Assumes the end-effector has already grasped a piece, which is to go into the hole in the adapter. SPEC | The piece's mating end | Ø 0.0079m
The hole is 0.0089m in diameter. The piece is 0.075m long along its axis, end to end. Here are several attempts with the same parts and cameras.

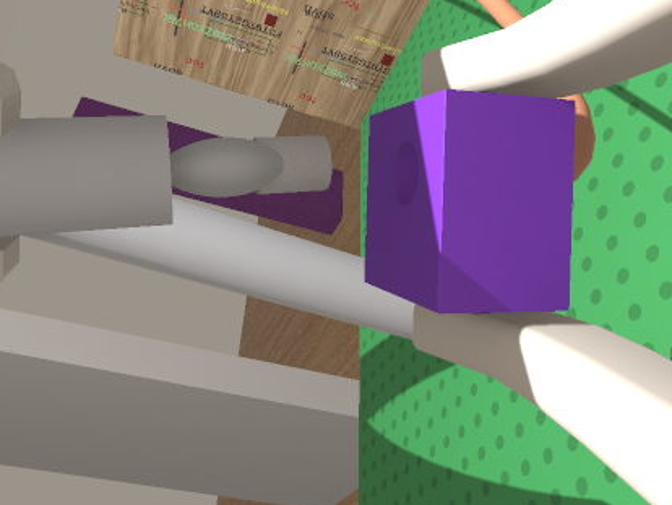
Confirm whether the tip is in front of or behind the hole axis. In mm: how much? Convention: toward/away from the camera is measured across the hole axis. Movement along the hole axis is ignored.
Behind, 8.1 mm

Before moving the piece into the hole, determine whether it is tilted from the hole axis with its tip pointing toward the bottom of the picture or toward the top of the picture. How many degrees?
Up, 5°

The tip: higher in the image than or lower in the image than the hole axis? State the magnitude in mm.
Higher, 0.9 mm
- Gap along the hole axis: 9.2 mm

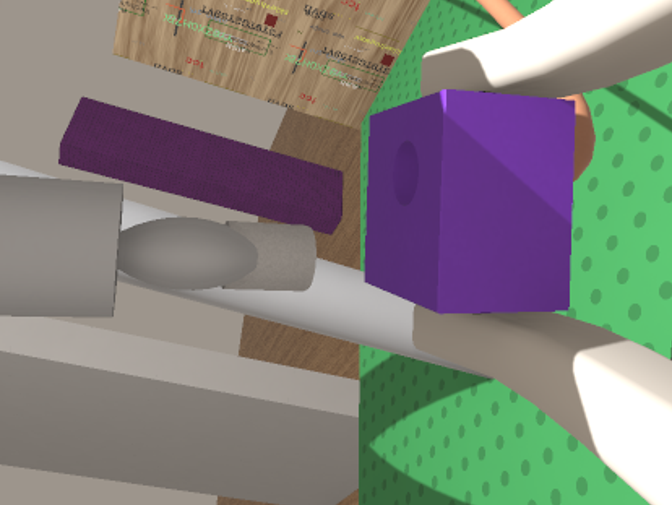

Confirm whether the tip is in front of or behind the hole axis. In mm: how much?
In front, 5.0 mm

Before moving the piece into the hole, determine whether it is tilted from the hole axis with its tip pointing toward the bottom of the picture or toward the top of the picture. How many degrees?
Down, 2°

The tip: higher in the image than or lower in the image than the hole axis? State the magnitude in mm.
Lower, 11.2 mm

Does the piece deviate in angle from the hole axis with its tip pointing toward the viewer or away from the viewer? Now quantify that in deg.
Away, 1°
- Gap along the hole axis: 14.6 mm

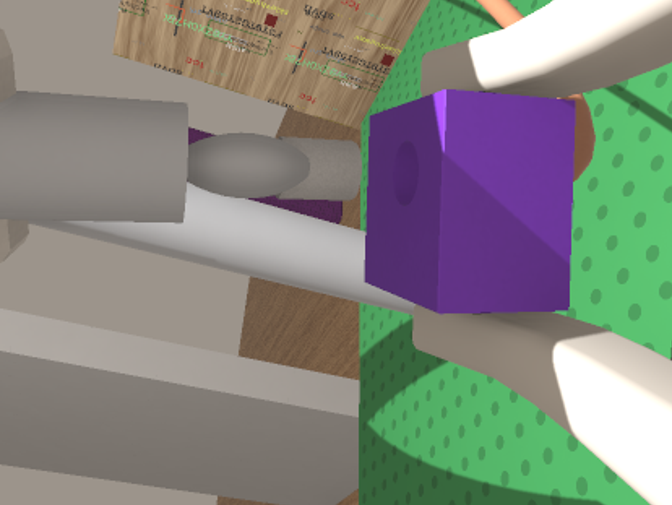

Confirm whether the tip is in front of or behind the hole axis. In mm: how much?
0.0 mm

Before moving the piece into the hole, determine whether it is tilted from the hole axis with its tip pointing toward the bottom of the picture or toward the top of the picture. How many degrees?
0°

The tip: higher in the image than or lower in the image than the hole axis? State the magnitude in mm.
0.0 mm

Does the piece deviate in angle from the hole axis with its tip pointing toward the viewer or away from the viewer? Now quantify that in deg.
0°
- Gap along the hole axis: 7.5 mm
